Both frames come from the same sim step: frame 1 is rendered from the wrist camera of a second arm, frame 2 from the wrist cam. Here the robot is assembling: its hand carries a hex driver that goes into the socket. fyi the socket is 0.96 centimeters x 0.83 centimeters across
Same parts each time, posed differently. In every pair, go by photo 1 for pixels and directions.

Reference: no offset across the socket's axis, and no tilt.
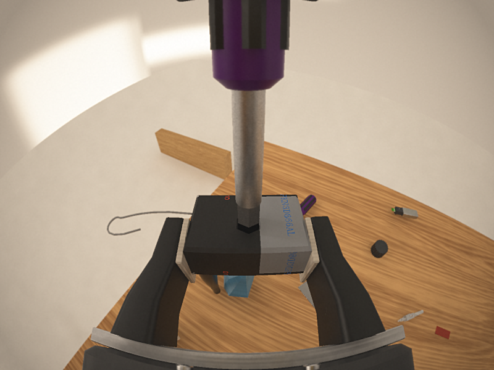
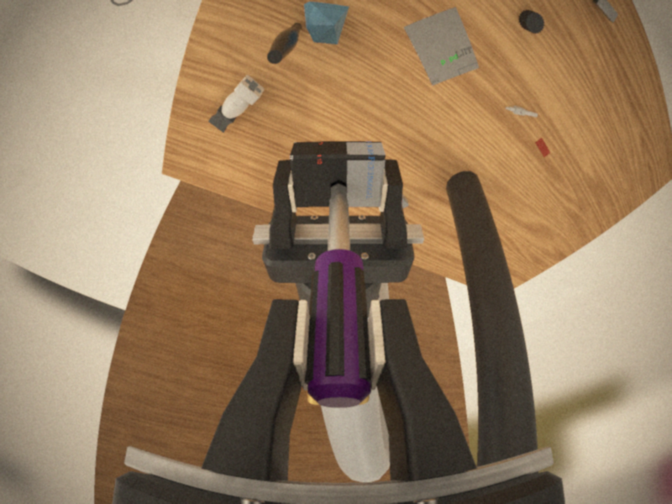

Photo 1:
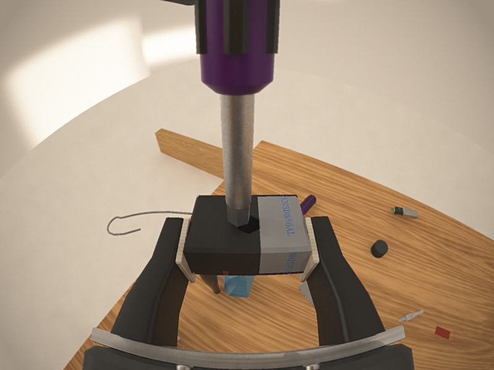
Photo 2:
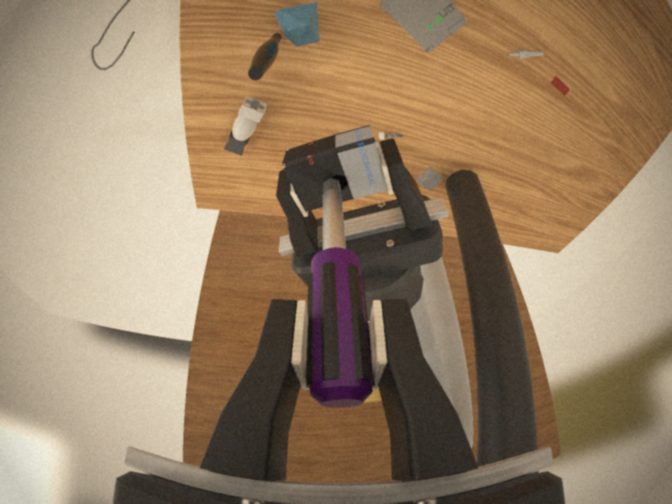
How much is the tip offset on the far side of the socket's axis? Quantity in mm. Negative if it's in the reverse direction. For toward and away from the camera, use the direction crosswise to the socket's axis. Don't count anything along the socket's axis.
1
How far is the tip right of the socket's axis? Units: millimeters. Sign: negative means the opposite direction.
-4
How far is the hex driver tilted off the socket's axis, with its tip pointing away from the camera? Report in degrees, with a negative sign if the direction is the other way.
2
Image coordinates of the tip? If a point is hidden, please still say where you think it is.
[238, 218]
